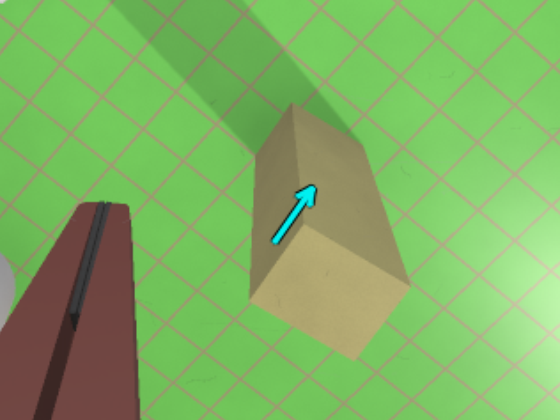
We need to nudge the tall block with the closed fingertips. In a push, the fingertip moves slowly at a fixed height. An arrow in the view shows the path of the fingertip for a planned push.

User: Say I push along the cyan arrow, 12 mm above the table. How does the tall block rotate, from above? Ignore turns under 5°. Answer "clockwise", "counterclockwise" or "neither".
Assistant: counterclockwise
